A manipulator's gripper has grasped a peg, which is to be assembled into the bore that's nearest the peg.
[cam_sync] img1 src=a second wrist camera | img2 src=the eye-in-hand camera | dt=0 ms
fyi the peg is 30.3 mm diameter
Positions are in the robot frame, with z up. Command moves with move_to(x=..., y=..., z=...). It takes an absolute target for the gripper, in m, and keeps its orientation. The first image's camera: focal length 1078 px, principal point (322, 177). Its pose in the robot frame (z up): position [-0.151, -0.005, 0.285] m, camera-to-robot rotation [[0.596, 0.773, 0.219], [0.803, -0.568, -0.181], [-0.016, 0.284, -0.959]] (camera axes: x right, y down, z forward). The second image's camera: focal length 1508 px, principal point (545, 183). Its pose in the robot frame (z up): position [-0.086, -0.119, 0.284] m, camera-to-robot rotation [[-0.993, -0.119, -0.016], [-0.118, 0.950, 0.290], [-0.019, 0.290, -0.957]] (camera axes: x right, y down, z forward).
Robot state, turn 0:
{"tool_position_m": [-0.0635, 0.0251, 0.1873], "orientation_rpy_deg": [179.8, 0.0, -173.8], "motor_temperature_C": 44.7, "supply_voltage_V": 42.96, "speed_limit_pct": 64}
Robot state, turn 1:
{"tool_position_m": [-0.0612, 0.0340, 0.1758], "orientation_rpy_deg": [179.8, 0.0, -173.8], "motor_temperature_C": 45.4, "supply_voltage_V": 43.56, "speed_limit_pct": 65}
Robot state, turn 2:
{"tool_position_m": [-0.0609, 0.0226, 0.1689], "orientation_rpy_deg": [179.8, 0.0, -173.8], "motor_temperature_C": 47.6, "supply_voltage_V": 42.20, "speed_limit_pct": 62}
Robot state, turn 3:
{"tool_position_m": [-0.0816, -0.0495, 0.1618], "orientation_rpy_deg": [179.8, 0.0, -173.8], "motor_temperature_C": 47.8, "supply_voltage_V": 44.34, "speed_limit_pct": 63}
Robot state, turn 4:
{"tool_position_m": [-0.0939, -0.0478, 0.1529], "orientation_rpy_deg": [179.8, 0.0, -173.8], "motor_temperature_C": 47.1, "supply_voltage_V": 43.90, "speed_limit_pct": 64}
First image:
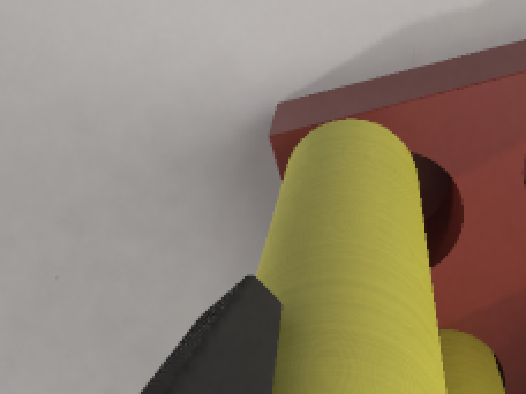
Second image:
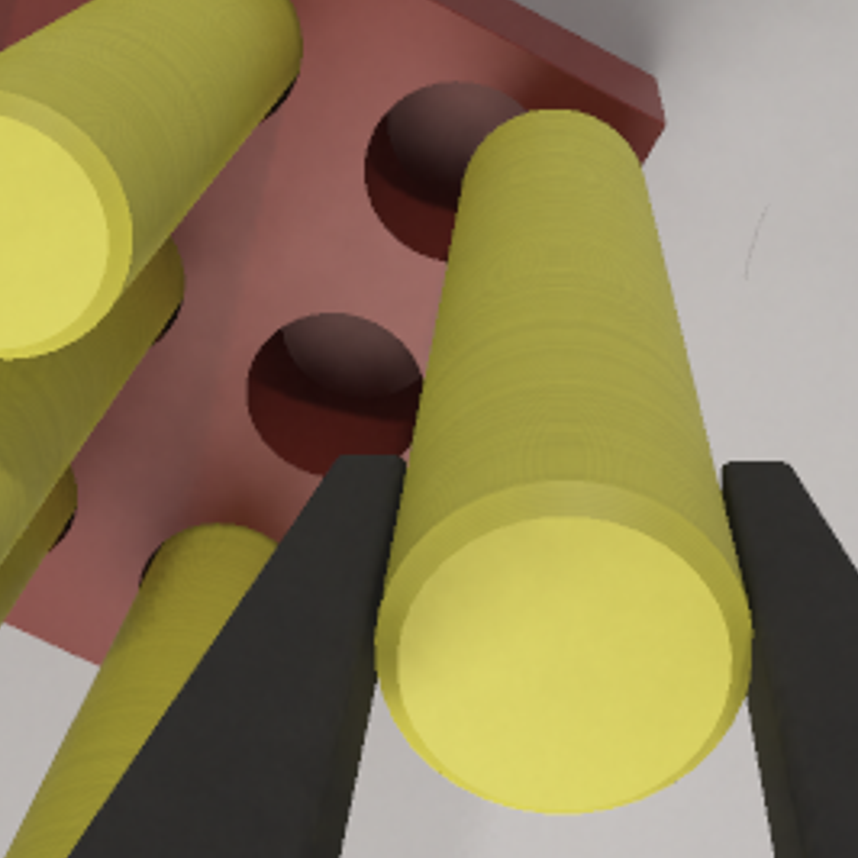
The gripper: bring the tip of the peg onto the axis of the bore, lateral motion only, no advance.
move_to(x=-0.0774, y=-0.0461, z=0.1529)
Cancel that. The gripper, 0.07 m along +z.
move_to(x=-0.0939, y=-0.0478, z=0.2229)
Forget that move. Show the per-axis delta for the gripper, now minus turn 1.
[-0.0327, -0.0818, -0.0229]
